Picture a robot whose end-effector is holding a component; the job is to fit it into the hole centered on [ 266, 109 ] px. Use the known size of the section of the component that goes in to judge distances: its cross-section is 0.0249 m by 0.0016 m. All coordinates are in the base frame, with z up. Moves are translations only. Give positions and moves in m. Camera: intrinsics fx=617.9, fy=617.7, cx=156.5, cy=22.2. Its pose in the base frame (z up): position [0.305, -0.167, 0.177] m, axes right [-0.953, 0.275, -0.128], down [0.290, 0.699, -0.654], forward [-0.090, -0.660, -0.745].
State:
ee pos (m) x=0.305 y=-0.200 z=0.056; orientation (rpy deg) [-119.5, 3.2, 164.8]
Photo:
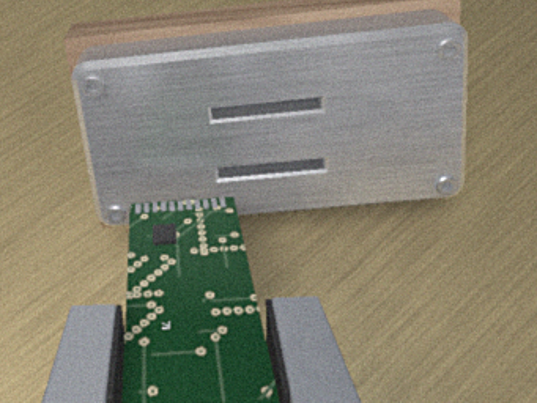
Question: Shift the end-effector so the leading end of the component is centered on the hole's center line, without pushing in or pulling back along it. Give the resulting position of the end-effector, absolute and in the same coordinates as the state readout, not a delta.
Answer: x=0.281 y=-0.204 z=0.072

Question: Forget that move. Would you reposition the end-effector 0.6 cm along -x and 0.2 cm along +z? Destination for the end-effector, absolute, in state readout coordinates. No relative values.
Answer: x=0.299 y=-0.200 z=0.058
